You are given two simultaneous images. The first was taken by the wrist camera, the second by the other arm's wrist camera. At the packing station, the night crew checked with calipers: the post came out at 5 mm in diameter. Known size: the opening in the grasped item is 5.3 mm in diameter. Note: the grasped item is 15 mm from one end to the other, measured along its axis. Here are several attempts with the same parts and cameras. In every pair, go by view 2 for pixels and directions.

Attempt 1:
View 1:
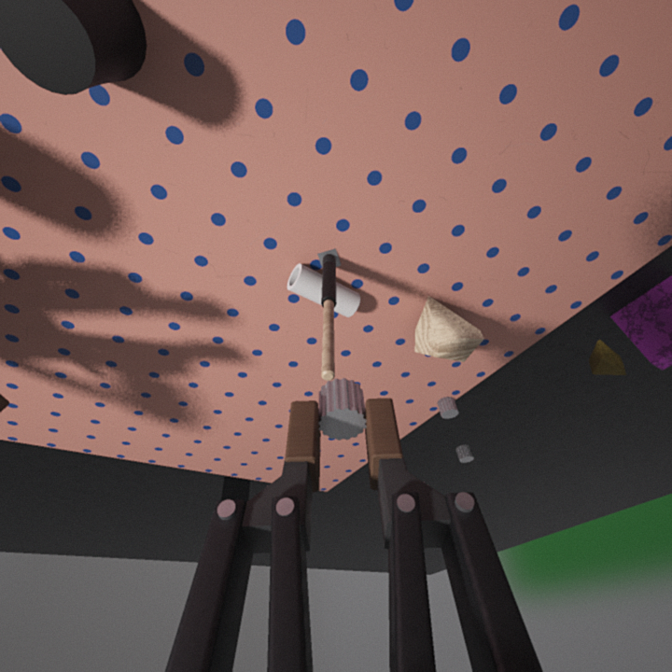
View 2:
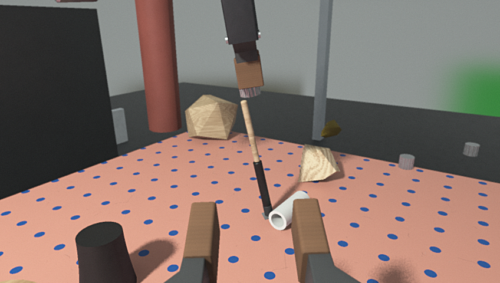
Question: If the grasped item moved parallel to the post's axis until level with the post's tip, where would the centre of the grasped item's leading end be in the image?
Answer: (251, 97)
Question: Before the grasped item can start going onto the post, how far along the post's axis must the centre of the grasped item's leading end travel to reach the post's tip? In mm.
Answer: 2.6 mm

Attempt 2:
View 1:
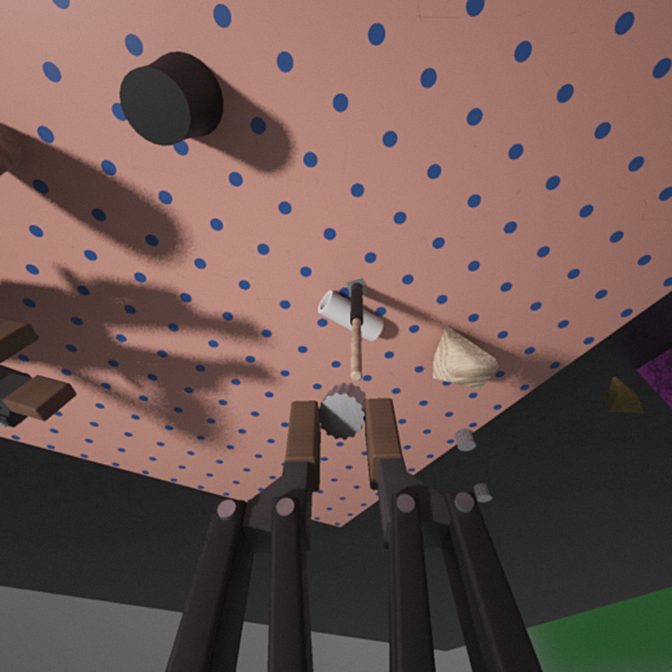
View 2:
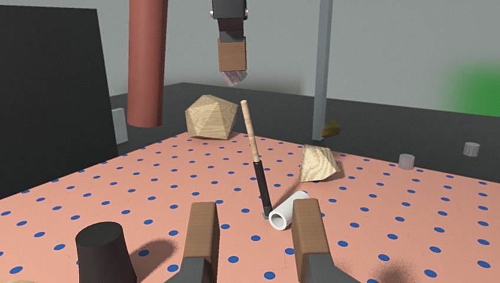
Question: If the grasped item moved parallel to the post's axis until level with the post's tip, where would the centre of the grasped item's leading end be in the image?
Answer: (243, 102)
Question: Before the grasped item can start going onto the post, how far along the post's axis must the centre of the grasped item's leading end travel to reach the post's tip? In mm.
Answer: 18.0 mm

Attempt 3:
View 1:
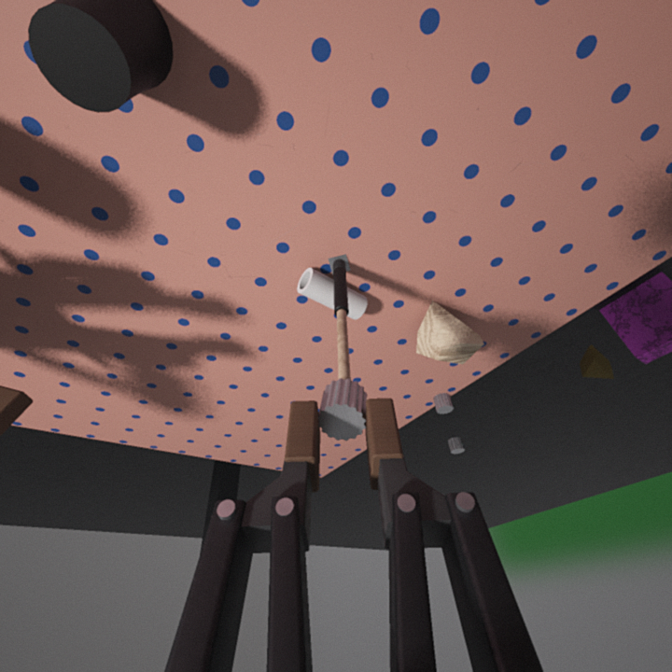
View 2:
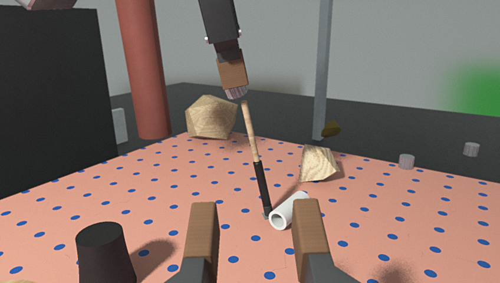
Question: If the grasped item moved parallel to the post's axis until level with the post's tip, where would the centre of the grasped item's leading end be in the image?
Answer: (239, 101)
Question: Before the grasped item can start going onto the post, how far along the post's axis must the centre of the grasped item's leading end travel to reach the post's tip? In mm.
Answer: 6.4 mm
